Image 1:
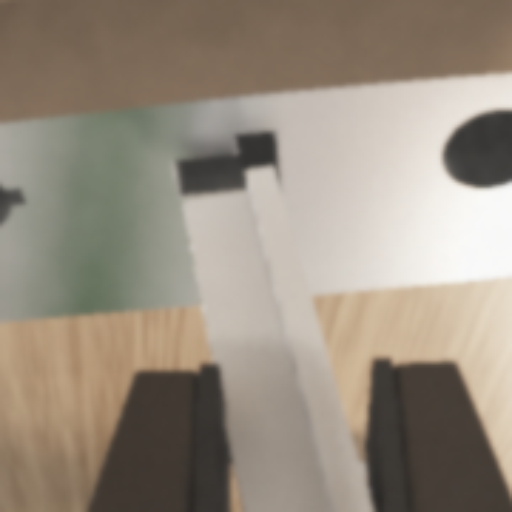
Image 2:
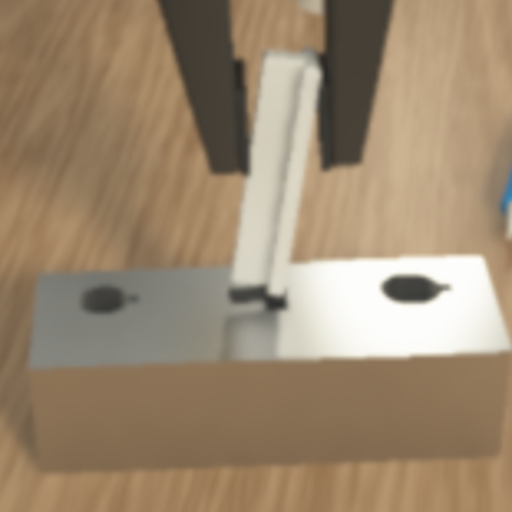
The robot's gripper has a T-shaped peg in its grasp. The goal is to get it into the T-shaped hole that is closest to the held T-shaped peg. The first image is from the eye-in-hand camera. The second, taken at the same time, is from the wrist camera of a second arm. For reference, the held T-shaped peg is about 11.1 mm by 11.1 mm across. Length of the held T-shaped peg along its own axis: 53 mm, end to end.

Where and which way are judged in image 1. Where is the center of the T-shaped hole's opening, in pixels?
(227, 175)

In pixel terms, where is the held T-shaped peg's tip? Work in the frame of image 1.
(229, 202)

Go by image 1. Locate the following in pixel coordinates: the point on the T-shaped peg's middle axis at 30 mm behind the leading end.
(278, 410)

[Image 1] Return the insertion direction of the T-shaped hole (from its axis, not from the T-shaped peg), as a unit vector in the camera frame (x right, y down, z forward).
[-0.07, -0.72, 0.69]

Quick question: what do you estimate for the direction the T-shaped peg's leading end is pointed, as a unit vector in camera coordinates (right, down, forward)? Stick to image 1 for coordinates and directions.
[-0.20, -0.71, 0.67]

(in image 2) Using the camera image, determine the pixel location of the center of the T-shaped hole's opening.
(257, 294)

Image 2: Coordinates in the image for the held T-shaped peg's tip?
(257, 280)

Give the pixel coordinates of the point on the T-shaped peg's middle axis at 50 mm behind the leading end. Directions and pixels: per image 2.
(289, 70)

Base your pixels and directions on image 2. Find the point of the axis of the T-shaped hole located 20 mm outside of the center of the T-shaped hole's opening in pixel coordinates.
(256, 214)

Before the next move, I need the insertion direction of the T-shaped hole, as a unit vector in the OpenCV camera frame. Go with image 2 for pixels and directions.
[0.03, 0.81, 0.58]

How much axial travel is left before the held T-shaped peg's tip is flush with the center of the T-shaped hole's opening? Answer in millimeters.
4.0 mm

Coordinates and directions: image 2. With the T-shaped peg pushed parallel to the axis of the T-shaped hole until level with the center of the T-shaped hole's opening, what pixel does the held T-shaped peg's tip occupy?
(257, 296)

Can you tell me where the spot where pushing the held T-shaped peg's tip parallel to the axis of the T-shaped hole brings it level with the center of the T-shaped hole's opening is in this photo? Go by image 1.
(228, 180)

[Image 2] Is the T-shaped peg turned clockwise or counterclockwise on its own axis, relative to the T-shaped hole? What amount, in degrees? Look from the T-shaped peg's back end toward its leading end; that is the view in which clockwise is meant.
clockwise, 2°

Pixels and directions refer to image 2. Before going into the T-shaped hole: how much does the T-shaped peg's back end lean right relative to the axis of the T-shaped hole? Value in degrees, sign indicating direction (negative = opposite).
8

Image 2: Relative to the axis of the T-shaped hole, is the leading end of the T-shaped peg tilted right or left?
left

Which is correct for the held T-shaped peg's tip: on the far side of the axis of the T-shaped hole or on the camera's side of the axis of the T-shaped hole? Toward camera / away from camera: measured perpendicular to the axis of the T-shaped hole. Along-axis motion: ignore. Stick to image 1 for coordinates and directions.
far side

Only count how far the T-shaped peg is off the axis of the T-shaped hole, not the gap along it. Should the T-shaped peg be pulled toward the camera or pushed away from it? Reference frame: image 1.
pulled
